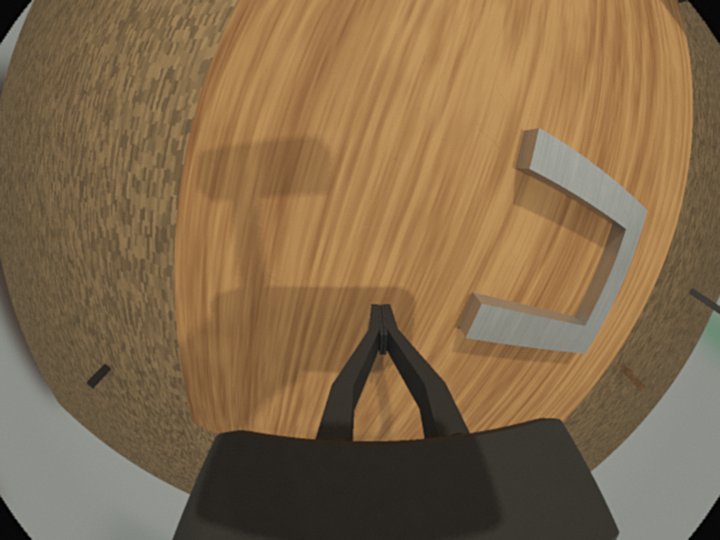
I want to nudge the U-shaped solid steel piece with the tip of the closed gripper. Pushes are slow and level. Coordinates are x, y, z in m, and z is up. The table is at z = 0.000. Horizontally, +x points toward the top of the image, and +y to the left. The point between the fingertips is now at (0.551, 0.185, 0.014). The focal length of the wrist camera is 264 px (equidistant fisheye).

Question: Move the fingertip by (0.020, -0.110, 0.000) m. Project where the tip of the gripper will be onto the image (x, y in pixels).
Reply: (529, 286)

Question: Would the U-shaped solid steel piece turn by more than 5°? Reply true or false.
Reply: false
